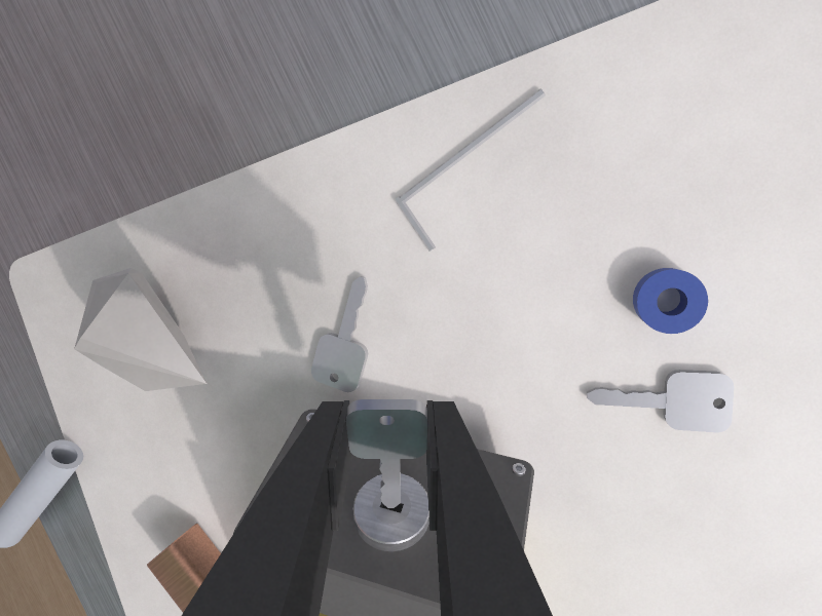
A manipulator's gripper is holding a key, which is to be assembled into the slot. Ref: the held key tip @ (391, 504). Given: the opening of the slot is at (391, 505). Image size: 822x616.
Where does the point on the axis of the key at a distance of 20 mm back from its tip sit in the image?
(389, 468)

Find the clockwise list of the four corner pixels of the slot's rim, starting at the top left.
(382, 498), (403, 504), (400, 513), (379, 507)

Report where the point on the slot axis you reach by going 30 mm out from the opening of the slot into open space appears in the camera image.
(389, 449)

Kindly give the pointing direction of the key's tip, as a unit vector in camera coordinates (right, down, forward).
[0.00, 0.77, 0.64]

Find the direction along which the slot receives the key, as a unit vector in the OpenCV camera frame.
[0.00, 0.77, 0.64]

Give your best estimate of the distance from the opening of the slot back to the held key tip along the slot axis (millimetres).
1.8

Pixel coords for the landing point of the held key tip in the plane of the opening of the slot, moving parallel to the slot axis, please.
(391, 507)

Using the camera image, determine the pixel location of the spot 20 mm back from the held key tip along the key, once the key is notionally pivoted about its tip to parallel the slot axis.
(389, 468)

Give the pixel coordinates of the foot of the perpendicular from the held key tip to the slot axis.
(391, 502)

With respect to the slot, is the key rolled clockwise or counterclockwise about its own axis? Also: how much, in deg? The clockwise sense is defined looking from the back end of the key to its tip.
17 degrees counterclockwise

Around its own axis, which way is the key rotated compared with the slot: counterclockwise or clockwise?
Counterclockwise
